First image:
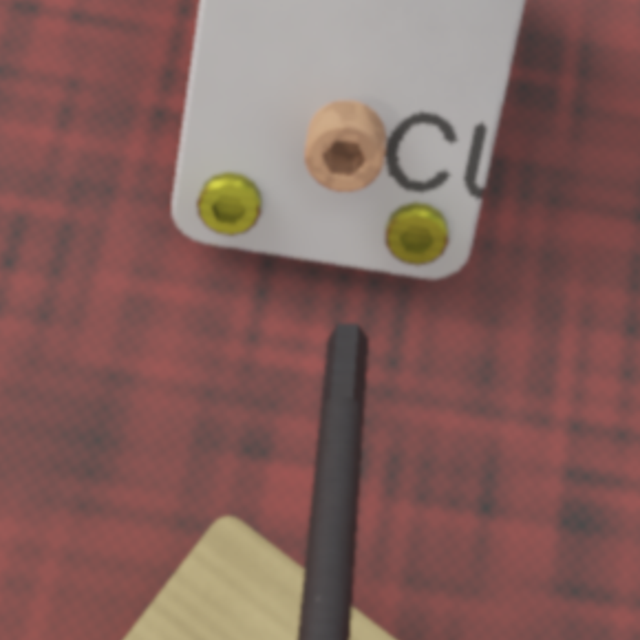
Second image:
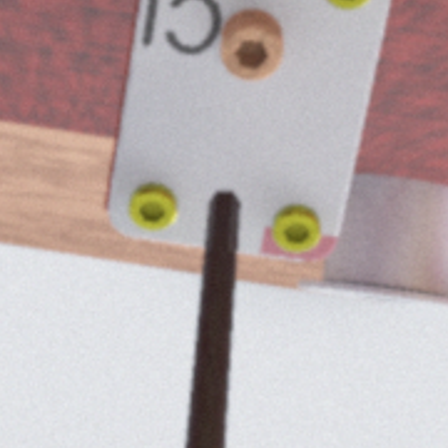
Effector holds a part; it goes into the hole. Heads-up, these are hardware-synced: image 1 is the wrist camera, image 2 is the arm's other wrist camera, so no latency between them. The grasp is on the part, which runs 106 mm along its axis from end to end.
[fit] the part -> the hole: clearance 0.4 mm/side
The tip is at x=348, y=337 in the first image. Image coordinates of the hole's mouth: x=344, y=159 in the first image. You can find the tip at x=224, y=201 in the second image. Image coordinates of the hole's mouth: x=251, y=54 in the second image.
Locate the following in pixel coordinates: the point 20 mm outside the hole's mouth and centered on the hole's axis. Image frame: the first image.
x=329, y=277

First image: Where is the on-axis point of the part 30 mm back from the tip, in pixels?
x=326, y=608

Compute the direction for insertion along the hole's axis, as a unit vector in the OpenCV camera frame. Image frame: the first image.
[0.01, -0.39, 0.92]

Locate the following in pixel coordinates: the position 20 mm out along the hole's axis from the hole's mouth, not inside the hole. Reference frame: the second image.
x=248, y=141

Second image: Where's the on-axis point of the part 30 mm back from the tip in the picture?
x=207, y=418

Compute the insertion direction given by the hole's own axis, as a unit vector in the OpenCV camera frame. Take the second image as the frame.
[-0.01, -0.35, 0.94]

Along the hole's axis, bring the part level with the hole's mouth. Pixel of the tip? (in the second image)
x=233, y=61

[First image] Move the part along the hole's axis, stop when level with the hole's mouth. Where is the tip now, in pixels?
x=366, y=150

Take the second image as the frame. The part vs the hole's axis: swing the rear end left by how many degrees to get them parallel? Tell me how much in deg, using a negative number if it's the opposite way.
-1

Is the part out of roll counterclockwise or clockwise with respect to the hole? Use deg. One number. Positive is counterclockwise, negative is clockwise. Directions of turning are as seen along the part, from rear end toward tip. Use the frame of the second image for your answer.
+10

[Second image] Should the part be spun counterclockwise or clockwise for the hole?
Clockwise

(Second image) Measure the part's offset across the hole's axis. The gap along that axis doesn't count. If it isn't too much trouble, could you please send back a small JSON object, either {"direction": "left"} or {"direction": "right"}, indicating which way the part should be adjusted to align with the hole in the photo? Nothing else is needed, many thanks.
{"direction": "right"}

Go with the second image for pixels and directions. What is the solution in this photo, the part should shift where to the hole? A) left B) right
B

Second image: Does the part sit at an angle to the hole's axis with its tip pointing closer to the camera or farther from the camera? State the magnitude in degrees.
closer, 1°

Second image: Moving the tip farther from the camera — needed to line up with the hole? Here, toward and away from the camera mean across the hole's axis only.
no

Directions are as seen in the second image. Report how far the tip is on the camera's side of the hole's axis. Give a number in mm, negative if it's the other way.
-1

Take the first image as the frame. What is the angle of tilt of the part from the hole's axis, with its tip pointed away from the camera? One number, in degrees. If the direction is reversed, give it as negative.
+1

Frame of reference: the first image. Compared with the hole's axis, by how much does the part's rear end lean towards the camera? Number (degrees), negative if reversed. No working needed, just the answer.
+1

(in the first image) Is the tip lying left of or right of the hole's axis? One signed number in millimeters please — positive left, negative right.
-2

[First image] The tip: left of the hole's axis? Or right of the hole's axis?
right
